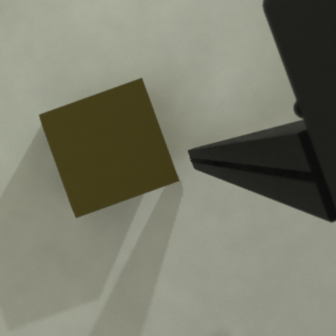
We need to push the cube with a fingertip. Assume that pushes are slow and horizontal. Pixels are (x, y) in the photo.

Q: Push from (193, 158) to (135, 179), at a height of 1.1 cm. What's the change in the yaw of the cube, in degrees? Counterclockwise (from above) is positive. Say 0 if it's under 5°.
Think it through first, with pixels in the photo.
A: In the photo, it goes mostly left.
The center of mass is at (102, 149). Projected to the push's height, it's at (98, 150).
The push's line passes below the center of mass.
Pushing left, below the center of mass, turns it clockwise.
Answer: -17
